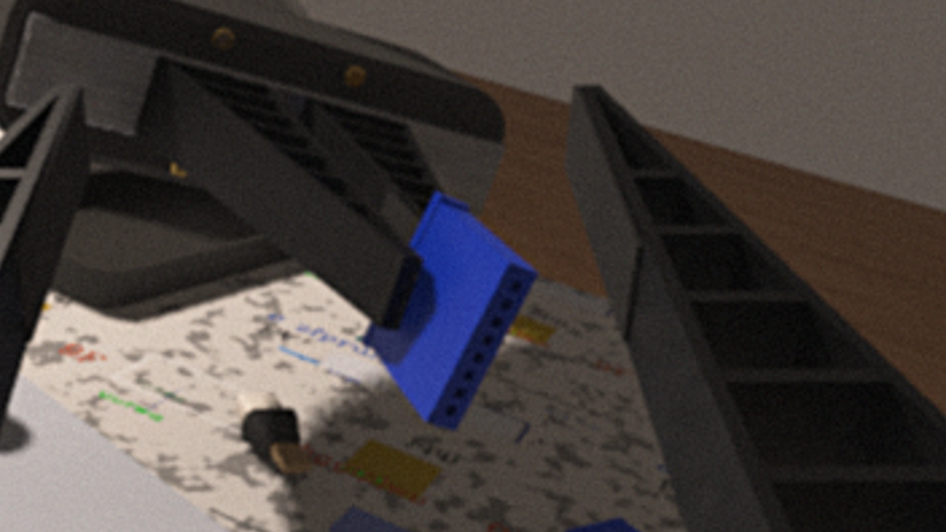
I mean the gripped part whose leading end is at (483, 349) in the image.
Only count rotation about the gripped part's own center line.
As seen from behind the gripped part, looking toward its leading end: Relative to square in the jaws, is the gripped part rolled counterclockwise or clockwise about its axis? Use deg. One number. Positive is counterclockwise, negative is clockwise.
8

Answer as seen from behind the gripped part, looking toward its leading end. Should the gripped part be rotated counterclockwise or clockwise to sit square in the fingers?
Clockwise
